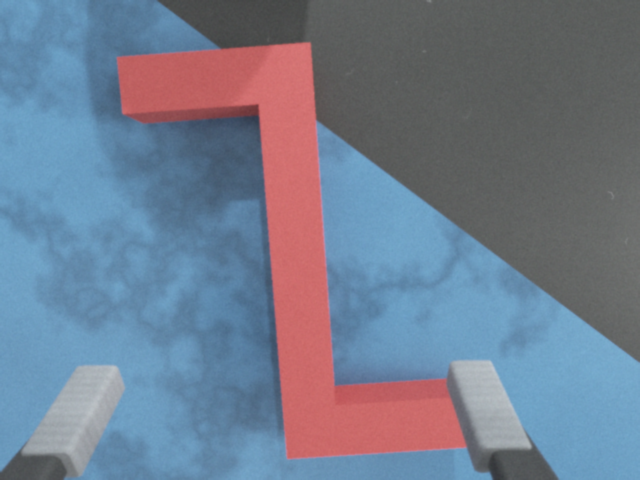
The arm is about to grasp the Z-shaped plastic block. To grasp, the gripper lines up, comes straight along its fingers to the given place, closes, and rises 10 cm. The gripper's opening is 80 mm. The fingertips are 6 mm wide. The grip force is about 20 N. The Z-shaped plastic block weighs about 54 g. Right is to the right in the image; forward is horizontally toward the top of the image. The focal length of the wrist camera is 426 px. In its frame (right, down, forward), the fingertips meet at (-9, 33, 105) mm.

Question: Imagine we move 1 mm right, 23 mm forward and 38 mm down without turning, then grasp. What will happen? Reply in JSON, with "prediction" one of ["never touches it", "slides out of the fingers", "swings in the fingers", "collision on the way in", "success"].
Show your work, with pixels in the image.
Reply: Open fingertips: (176, 263) and (416, 259)
Their height above the table: 12 mm
Way in: clear.
The fingers overlap it by 5 mm from their tips.
Width at the pads: 17 mm
Once gripped, the pads press on it head-on.
Weight: about 54 g
Center of mass: (299, 255)
The pads can hold that.
Answer: {"prediction": "success"}
